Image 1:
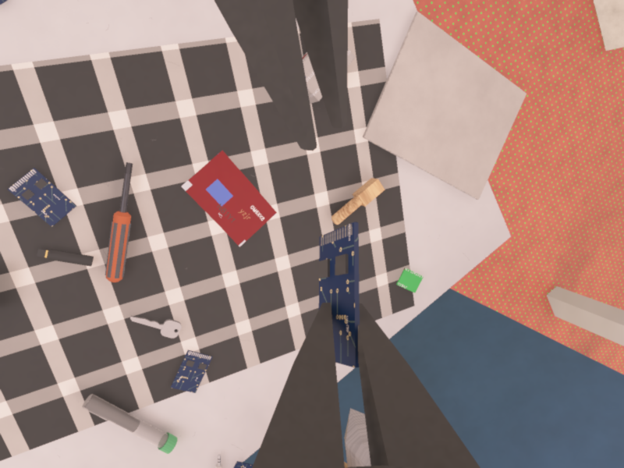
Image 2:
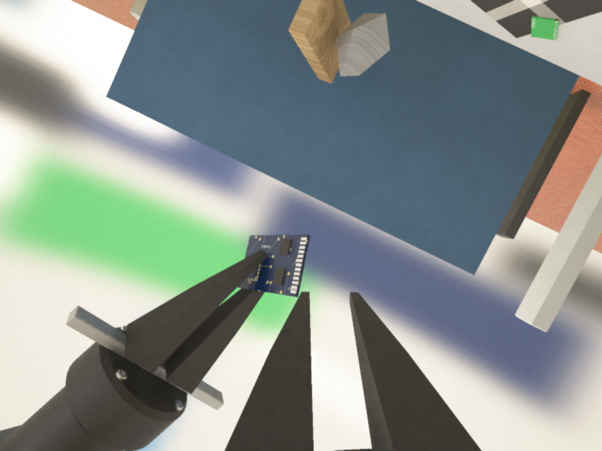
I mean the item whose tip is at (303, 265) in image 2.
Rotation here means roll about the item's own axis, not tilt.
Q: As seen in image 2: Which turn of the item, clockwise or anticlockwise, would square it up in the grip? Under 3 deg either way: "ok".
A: clockwise

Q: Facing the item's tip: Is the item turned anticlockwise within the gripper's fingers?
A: yes

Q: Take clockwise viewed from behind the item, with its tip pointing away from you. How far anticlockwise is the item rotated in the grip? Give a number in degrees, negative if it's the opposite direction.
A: -23
